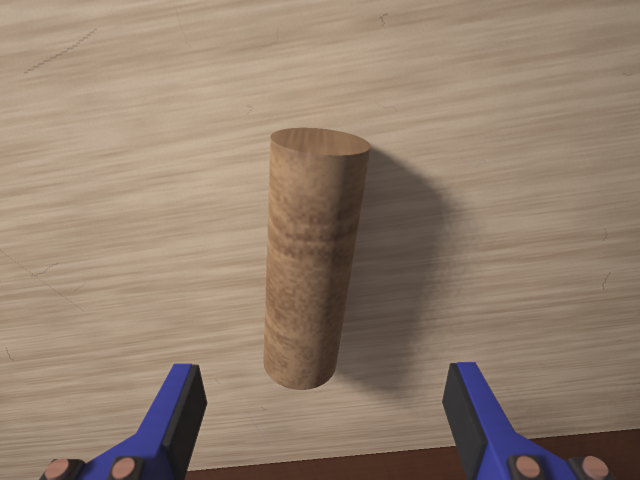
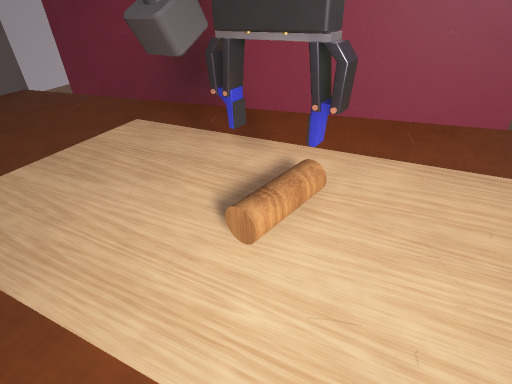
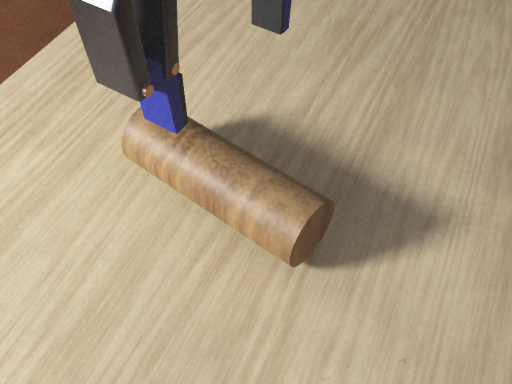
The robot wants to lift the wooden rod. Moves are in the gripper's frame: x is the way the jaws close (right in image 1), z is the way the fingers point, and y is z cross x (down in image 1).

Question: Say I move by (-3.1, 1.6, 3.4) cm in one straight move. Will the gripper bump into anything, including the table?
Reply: No.

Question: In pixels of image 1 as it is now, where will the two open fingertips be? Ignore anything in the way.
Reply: (157, 345) and (341, 344)
